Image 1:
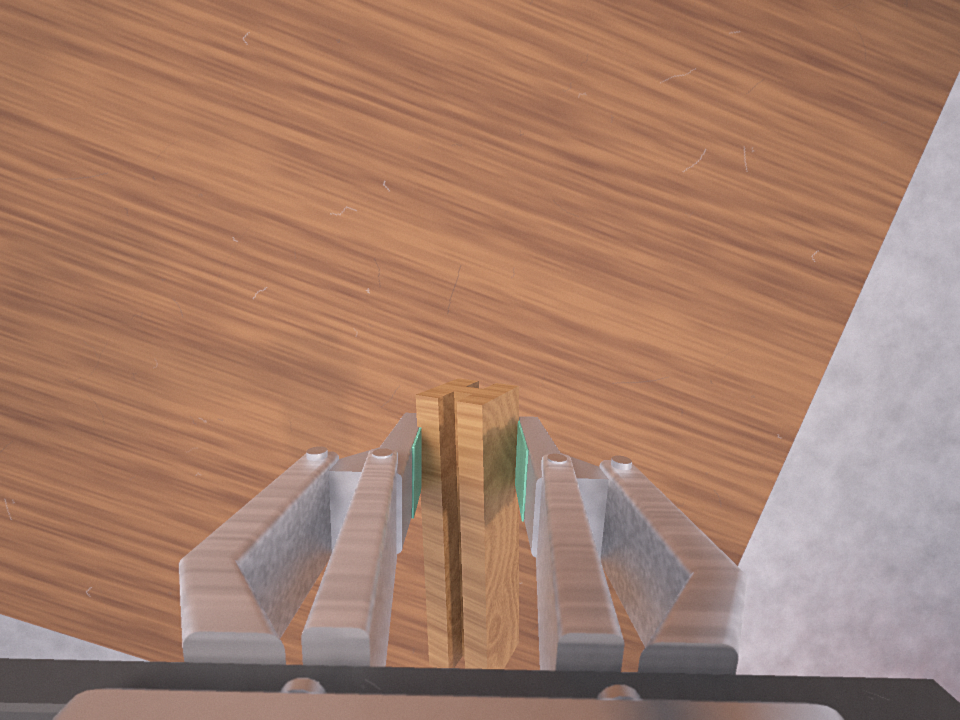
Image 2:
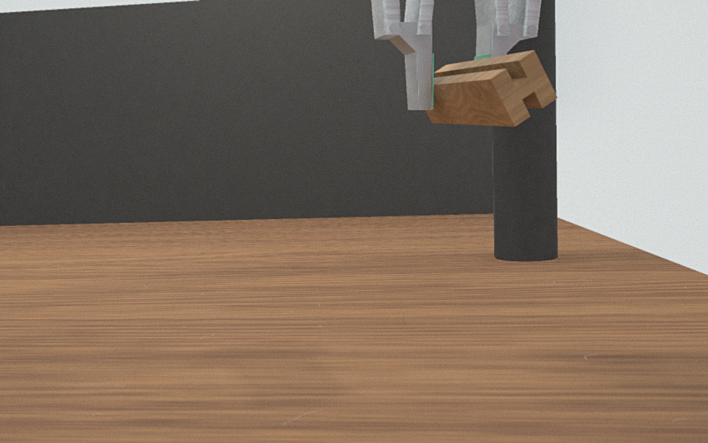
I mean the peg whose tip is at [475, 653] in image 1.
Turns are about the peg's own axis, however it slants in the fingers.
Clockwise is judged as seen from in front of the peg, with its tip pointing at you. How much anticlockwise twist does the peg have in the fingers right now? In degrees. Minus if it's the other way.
+31
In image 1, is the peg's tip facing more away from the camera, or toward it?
away
